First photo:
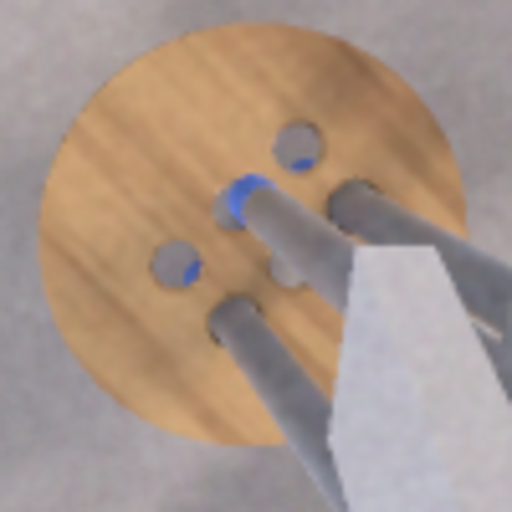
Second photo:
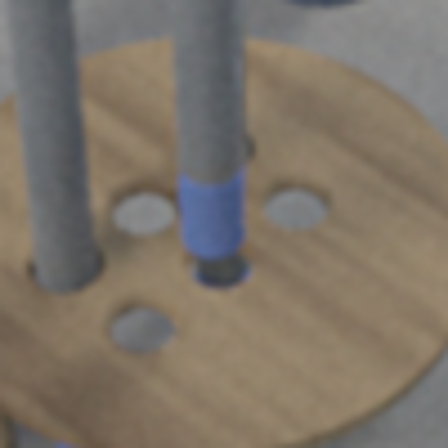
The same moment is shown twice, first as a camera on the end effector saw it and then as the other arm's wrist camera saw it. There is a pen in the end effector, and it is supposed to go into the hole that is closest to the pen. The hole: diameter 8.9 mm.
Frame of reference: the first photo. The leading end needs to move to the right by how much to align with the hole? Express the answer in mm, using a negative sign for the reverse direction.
-0.8
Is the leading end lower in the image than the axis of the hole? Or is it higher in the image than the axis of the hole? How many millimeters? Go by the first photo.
3.0 mm higher
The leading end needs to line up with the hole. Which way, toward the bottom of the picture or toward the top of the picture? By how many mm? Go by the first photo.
3.0 mm down
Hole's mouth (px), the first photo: (238, 208)
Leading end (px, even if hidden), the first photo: (250, 197)
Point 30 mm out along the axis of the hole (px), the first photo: (271, 237)
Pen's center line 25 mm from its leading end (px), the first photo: (280, 221)
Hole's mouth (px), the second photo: (220, 260)
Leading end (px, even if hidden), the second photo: (213, 239)
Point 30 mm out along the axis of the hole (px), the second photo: (214, 104)
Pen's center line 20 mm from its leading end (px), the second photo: (209, 134)
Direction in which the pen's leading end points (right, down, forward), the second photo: [0.00, 0.70, 0.71]
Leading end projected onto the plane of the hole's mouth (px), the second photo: (215, 277)
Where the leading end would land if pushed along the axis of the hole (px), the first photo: (242, 191)
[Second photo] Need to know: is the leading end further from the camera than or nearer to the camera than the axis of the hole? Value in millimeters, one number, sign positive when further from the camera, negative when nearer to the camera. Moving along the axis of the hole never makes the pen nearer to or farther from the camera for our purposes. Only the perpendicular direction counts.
-3.0
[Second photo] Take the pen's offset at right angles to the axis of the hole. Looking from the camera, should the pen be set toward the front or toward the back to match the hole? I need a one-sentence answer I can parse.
It should be set toward the back.
